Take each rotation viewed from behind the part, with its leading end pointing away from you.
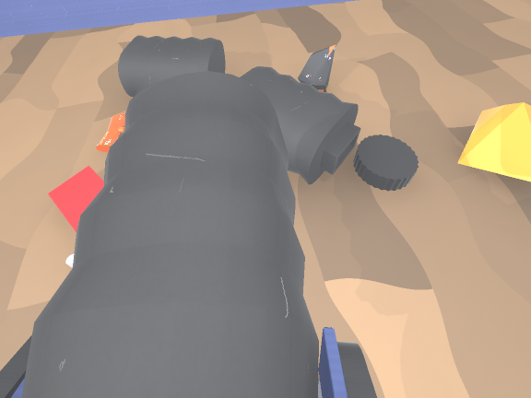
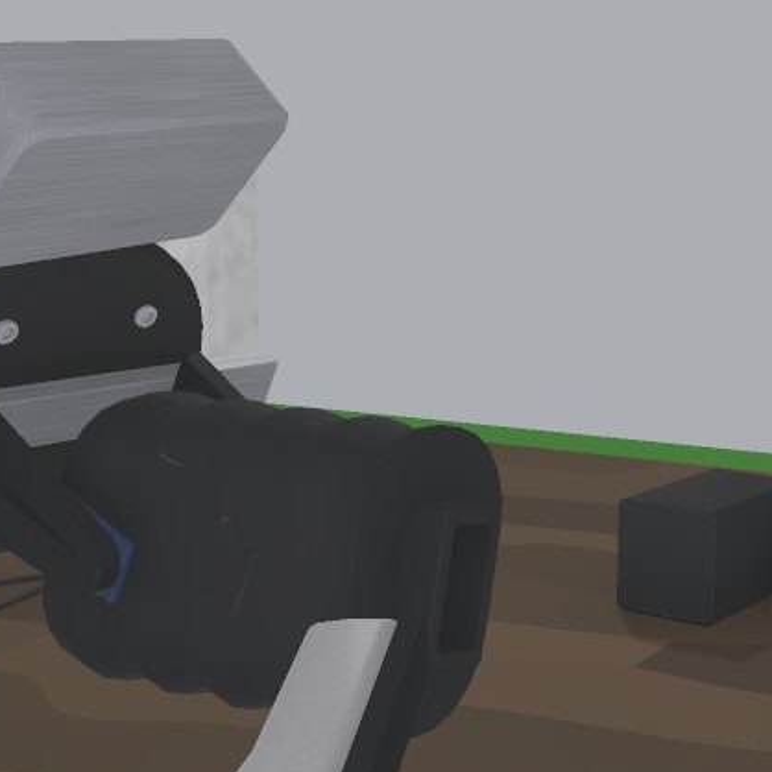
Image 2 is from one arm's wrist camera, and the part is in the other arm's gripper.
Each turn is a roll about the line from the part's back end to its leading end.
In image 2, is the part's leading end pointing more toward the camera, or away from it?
toward
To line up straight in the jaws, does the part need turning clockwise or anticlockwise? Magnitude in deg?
13° clockwise
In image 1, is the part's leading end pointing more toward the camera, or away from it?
away
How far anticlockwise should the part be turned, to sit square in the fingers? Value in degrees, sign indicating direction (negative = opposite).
-13
